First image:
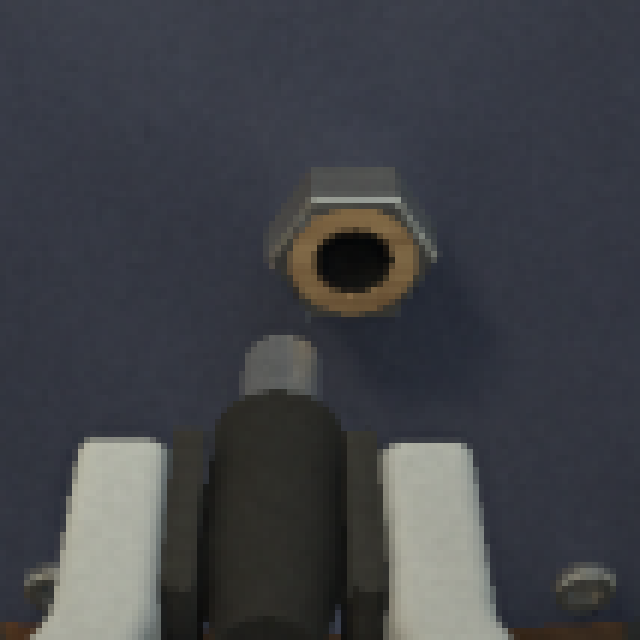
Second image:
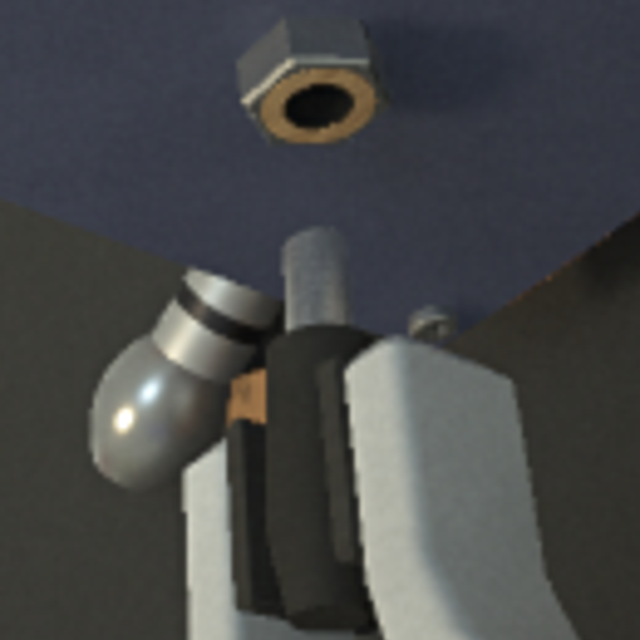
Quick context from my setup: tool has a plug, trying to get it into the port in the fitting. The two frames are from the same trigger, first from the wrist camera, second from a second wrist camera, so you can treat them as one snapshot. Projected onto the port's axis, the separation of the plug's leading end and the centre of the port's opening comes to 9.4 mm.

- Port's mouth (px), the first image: (353, 261)
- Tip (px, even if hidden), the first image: (282, 360)
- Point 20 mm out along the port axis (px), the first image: (363, 413)
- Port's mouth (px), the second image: (318, 106)
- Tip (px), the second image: (315, 240)
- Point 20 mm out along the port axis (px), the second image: (347, 308)
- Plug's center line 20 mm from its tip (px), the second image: (325, 453)
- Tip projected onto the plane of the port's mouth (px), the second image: (303, 151)
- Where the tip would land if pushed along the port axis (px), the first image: (282, 292)
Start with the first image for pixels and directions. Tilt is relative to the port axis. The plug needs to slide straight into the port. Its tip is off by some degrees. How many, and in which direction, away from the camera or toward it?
3 degrees, away from the camera.
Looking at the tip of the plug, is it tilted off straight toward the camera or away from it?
Away
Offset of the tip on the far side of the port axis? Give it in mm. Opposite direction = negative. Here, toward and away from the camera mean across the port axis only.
+3
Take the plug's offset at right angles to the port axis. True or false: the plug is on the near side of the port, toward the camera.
False
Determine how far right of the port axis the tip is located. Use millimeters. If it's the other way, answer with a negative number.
-6
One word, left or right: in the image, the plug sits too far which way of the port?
left
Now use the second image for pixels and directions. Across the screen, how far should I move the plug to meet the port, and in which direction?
2 mm to the right
